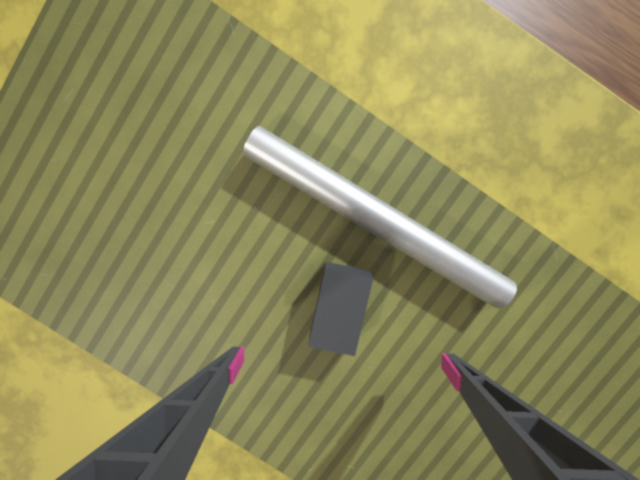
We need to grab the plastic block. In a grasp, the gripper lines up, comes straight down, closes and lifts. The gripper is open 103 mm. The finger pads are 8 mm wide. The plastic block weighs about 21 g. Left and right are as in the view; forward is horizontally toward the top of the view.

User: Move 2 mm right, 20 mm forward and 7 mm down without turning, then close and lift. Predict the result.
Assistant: The fingers miss it, and close on air.

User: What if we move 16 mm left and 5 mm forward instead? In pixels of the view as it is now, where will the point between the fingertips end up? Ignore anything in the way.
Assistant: (312, 348)

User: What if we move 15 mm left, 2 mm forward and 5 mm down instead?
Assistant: (314, 349)
